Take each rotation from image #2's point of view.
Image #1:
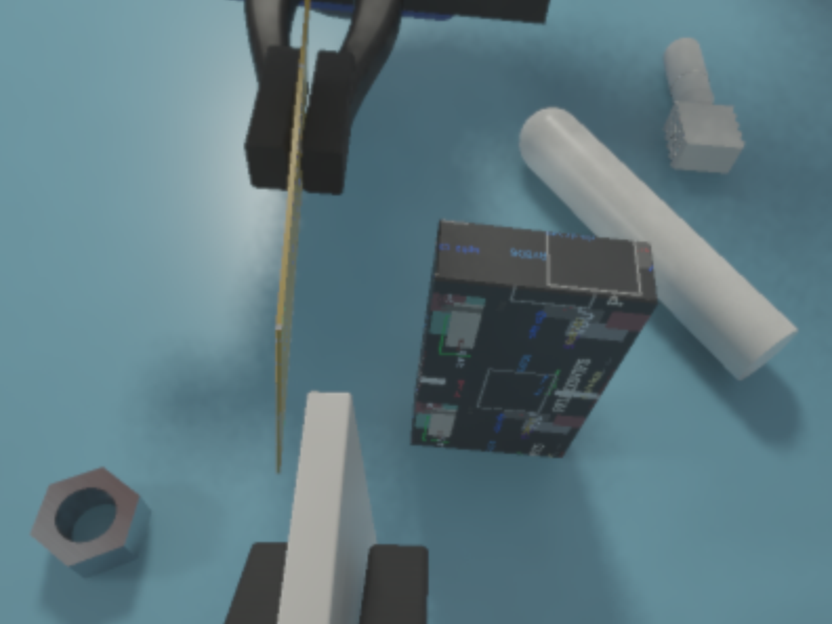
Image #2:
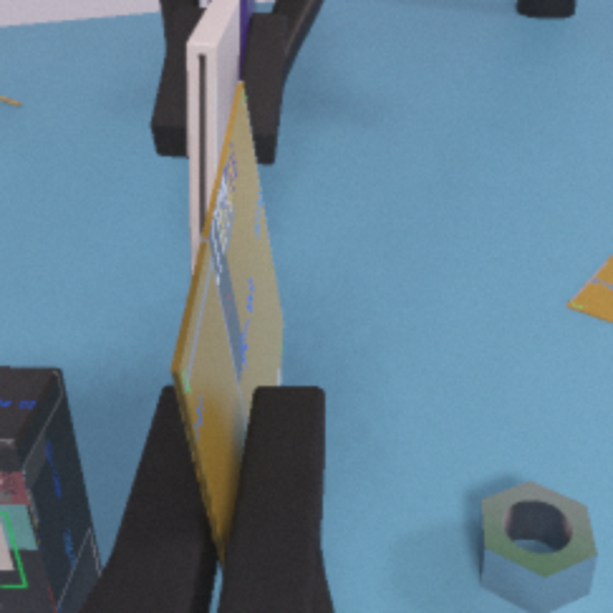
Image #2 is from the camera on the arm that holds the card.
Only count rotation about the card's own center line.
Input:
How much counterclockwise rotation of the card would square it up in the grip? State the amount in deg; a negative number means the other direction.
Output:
-6
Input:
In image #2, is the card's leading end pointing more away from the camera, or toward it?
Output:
Away
